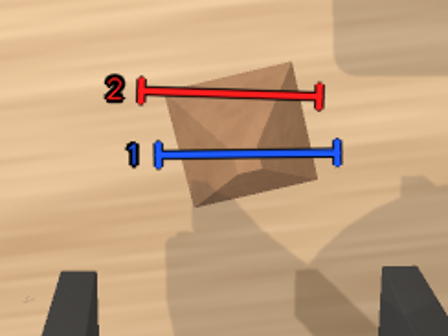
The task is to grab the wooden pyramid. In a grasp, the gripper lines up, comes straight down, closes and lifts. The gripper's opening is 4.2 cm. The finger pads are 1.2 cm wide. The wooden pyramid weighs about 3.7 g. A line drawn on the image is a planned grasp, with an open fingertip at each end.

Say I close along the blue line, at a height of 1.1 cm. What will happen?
It slips out of the fingers as they lift.
